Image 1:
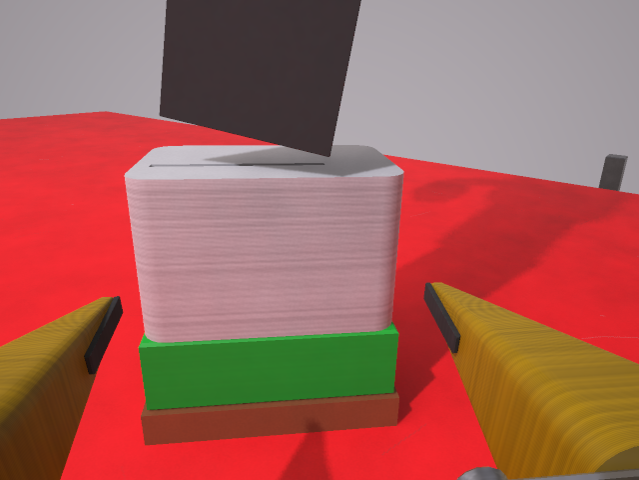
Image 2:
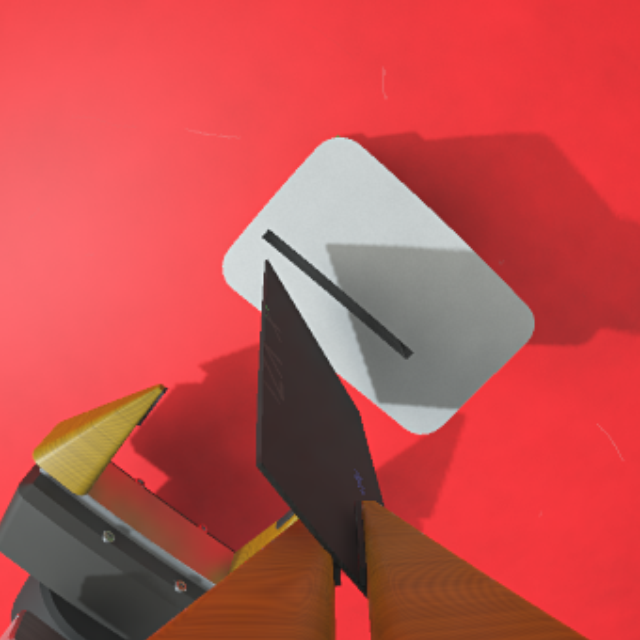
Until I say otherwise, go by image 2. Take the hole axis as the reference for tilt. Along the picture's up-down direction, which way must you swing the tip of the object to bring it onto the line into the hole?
Downward
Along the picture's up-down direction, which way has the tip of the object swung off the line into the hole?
Upward
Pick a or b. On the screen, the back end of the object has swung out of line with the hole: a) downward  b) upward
a
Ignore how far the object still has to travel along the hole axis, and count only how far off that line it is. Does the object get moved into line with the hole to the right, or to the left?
right
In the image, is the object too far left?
Yes
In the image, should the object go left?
No
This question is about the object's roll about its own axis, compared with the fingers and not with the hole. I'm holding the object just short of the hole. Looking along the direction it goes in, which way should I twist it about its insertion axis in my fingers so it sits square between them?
Clockwise
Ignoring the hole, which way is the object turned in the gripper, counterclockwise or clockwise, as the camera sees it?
It's turned counterclockwise in the gripper.
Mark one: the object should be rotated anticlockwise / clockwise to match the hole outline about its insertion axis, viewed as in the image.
anticlockwise
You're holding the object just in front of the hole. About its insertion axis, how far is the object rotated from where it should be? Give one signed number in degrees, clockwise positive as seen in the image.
+21°
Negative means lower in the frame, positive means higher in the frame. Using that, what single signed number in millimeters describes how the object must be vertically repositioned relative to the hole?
+10.1 mm
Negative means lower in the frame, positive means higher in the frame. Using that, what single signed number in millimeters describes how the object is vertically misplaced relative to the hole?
-10.1 mm
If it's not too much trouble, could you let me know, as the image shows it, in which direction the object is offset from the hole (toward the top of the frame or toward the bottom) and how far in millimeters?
Toward the bottom of the frame, 10.1 mm
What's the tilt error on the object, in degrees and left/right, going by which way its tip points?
5° left
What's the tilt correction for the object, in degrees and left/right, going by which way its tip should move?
5° right
